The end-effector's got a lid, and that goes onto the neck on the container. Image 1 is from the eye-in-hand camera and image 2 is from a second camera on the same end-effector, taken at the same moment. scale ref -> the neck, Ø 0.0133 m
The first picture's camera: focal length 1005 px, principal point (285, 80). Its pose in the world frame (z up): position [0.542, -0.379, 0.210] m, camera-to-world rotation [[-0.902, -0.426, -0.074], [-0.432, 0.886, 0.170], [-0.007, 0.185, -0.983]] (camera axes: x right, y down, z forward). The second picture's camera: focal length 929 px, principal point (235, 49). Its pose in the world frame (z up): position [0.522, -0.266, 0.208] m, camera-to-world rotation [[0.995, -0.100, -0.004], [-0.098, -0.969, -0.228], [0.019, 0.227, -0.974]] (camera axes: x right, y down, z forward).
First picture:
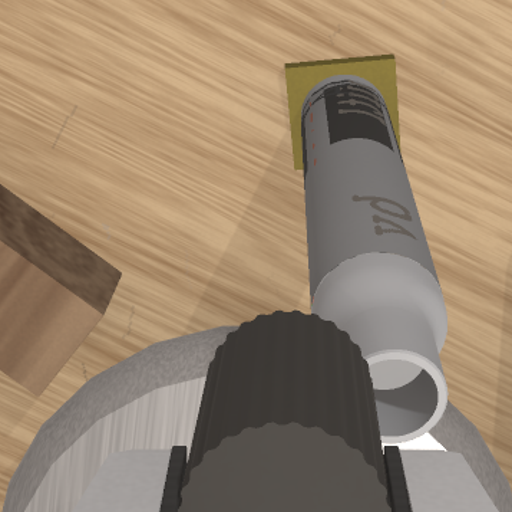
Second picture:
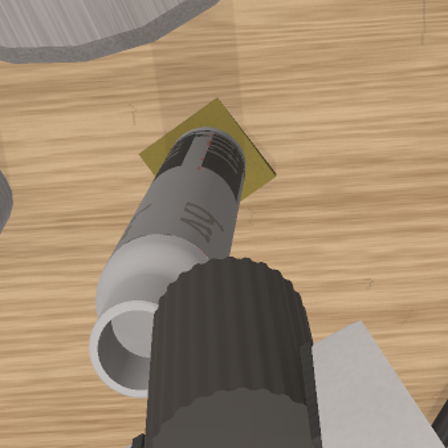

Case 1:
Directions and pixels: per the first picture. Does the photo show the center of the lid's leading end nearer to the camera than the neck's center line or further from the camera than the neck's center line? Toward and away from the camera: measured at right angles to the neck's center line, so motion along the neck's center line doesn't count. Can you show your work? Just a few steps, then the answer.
The first picture: leading end at (288, 389), neck at (392, 398)
The second picture: leading end at (230, 327), neck at (138, 350)
Let g be the gap along the axis, d the offset away from the first picture's camera, and s the offset to the right in the first picture
s ≈ -12.2 mm
In the first picture it looks -2.7 mm out along the axis: 0.59 g + 0.8 d + 0.07 s = -2.7
In the second picture it looks -6.5 mm out along the axis: 0.45 g - 0.49 d + 0.75 s = -6.5
Solving: g = 1.9 mm, d = -3.7 mm
=> nearer
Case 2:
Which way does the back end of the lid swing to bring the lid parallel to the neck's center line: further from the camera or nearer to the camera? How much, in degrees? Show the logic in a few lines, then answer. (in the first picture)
If it were straight, the lid would be seen about 35° from end-on
It's seen about 26° from end-on
Its back end leans 35 - 26 = 9° nearer to the camera, so its leading end points further from the camera
=> 9° further
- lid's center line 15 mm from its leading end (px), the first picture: (286, 455)
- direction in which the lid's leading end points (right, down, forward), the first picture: [0.02, -0.15, 0.99]
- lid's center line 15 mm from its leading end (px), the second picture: (236, 400)
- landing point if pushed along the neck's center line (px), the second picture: (231, 321)
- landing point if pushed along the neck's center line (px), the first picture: (288, 380)
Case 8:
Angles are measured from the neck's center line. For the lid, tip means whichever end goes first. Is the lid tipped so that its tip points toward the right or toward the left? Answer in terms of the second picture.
Its tip points toward the left.
